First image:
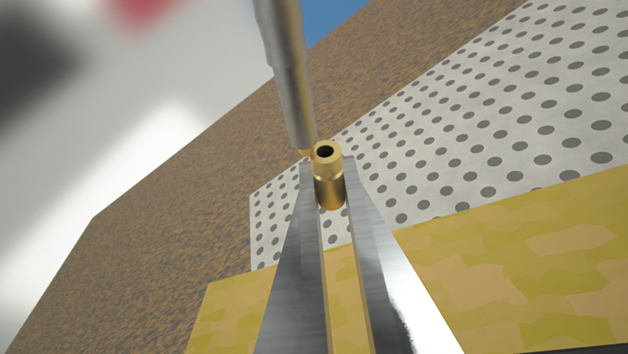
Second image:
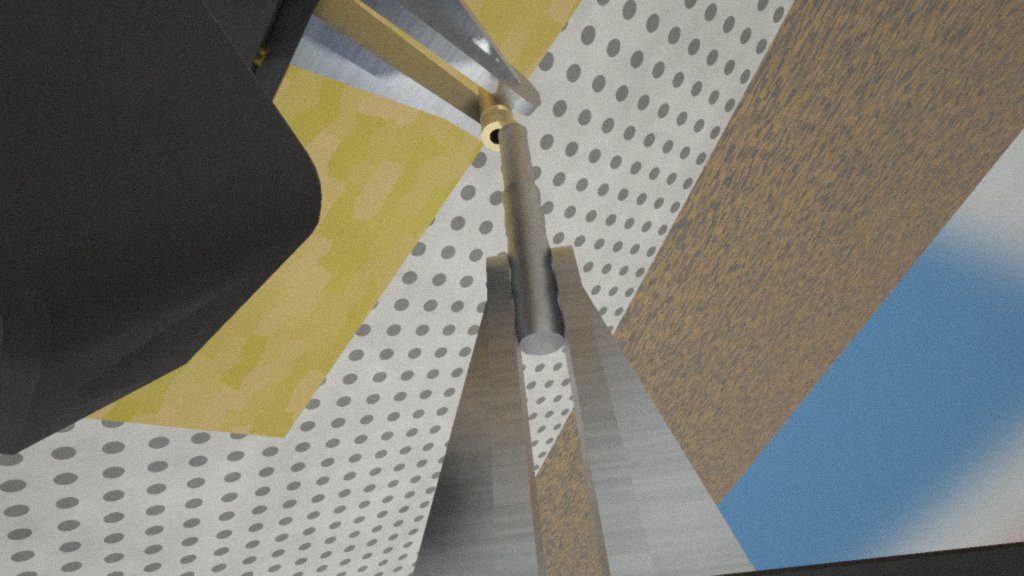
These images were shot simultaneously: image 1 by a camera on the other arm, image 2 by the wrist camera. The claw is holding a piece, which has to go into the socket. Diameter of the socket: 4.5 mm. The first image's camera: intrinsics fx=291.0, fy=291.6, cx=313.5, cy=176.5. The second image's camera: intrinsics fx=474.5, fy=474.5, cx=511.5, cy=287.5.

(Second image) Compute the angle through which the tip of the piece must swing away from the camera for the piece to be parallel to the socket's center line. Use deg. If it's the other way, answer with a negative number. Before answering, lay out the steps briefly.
If it were straight, the piece would be seen about 34° from end-on
It's seen about 34° from end-on
Its rear end leans 34 - 34 = 0°
Answer: 0
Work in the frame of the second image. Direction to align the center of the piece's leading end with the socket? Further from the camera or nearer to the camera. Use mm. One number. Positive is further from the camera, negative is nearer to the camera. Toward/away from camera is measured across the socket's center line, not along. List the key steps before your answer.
The second image: tip at (510, 123), socket at (498, 136)
The first image: tip at (307, 153), socket at (325, 151)
Let g be the gap along the axis, d the offset away from the second image's camera, and s the offset to the right in the second image
s ≈ 3.6 mm
In the second image it looks -2.8 mm out along the axis: 0.58 g + 0.82 d - 0.02 s = -2.8
In the first image it looks -4.9 mm across the axis (right is positive): 0.7 d - 0.71 s = -4.9
Solving: g = 0.0 mm, d = -3.3 mm
Answer: +3.3
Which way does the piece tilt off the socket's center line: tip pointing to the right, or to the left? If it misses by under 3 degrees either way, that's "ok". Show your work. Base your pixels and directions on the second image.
Tip at (510, 123)
50 mm back along its center line: (532, 275)
If it were straight, that would be at (532, 275)
The difference has a component of 0.0 px to the left
At about 5.2 px/mm, that's 0.0 / 5.2 = 0.0 mm
Its rear end leans asin(0.0 / 50) = 0° that way
Answer: ok
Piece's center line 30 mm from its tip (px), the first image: (285, 44)
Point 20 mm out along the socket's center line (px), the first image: (316, 86)
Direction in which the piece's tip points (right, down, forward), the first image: [0.12, 0.64, 0.76]
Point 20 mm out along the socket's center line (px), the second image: (504, 187)
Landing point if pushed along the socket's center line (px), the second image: (510, 123)
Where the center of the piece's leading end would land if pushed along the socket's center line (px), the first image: (307, 153)
